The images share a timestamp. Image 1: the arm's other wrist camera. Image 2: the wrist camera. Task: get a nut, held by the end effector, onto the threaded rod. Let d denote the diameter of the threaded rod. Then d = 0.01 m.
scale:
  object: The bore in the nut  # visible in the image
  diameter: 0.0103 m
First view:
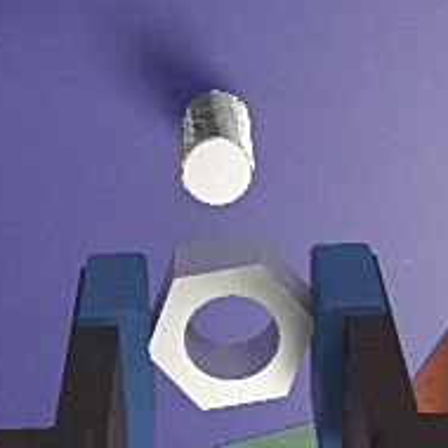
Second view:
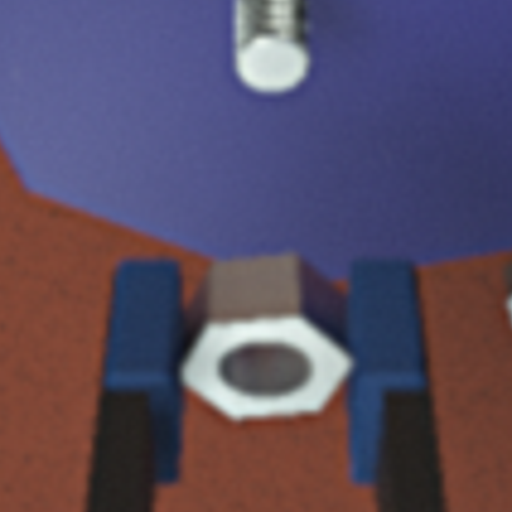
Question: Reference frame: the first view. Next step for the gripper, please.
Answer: Shift the nut 1 mm left and 1 mm toward the camera. Then slide it straight on.
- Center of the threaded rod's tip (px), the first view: [217, 172]
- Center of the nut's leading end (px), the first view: [230, 303]
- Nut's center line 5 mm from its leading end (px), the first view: [230, 323]
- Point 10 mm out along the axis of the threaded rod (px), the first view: [218, 200]
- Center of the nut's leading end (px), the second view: [265, 302]
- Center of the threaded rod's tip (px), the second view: [272, 65]
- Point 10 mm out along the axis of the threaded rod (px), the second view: [272, 118]
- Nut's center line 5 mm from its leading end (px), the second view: [265, 341]
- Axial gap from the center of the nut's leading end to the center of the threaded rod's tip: 39 mm
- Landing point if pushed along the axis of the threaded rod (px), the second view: [265, 62]
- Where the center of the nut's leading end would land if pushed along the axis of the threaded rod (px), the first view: [224, 176]
